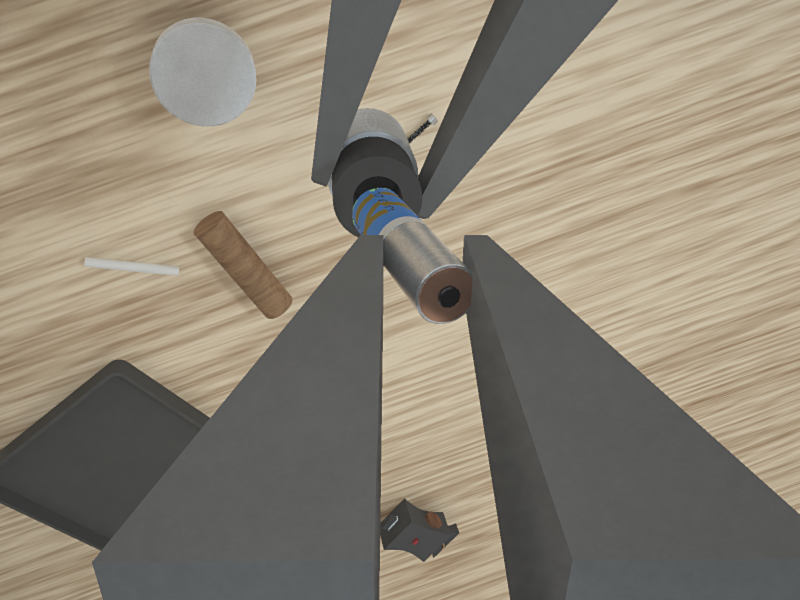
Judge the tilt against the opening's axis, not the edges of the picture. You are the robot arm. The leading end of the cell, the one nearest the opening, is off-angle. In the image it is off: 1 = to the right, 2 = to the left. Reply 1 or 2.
2

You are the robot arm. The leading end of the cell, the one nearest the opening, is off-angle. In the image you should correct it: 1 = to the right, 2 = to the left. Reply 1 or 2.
1

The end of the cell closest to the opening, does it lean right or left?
It leans left.

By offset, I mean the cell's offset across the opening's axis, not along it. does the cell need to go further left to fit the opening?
no

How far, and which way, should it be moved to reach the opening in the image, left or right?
0.9 mm right

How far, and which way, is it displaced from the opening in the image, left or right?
0.9 mm left

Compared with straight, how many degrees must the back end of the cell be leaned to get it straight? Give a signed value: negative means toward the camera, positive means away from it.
-2.4°

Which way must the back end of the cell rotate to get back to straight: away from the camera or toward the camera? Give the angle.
Toward the camera, 2.4°

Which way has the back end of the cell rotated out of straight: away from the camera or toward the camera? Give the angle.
Away from the camera, 2.4°

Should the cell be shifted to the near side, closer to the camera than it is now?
No

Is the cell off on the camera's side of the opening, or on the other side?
the camera's side

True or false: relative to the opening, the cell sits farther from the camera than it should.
False
